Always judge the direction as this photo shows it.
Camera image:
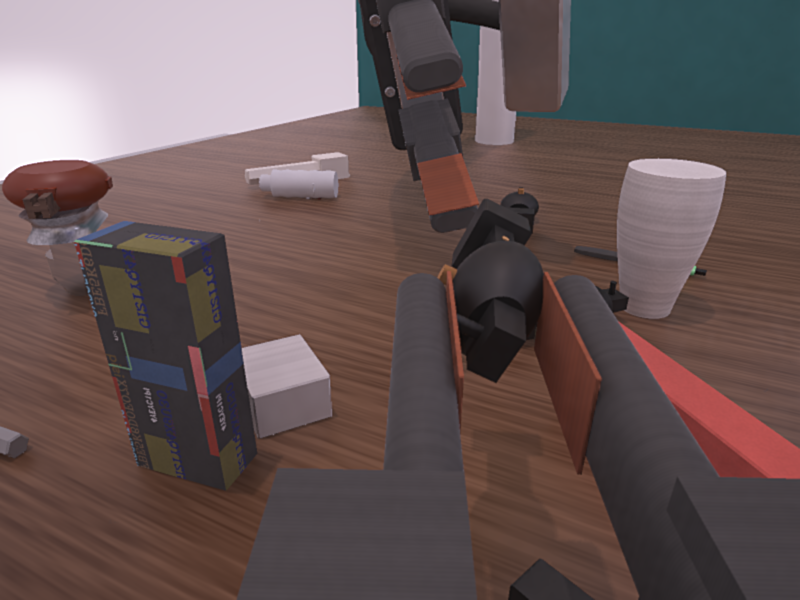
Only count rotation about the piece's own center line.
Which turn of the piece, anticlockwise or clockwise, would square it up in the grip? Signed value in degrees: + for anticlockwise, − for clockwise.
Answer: 25
